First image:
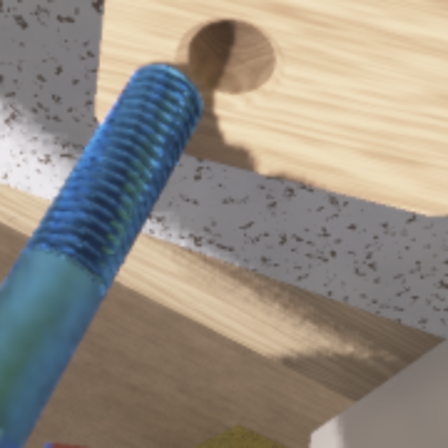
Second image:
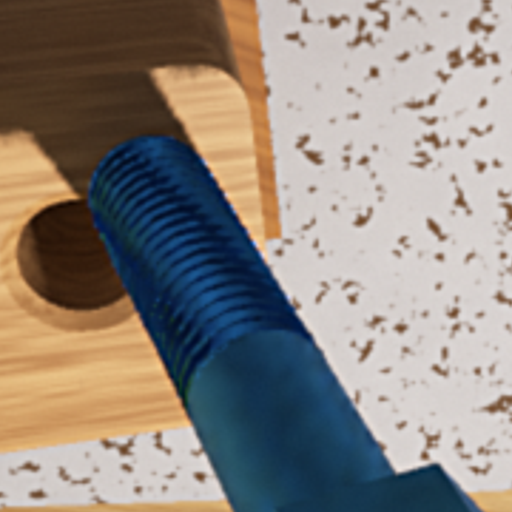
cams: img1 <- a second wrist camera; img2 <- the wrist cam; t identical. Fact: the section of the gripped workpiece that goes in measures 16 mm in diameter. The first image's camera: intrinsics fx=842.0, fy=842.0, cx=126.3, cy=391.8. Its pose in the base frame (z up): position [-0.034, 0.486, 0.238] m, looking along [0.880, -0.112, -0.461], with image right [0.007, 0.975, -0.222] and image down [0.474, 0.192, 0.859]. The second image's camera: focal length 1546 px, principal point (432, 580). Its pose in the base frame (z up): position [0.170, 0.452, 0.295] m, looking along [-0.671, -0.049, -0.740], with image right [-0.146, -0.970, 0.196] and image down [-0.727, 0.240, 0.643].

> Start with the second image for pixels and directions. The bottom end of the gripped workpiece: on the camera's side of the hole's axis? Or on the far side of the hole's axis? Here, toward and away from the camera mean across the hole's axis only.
Camera's side
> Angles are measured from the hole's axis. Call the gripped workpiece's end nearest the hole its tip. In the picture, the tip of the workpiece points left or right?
left
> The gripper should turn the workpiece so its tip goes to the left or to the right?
So the tip goes to the right.
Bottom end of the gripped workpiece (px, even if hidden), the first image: (165, 98)
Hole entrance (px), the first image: (229, 66)
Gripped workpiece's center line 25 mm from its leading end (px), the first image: (114, 187)
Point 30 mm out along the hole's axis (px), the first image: (199, 189)
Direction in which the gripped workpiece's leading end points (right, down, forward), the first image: [0.39, -0.80, 0.46]
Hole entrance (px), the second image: (81, 264)
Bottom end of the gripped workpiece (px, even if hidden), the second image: (149, 191)
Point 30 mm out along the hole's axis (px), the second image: (88, 393)
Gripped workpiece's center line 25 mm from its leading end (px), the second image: (202, 288)
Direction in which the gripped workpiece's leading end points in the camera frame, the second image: [-0.37, -0.62, 0.70]
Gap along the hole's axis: 1.4 mm
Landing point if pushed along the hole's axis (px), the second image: (148, 186)
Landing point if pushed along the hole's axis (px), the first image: (167, 92)
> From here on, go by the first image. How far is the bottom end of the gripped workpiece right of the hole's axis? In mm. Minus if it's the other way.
-9.9
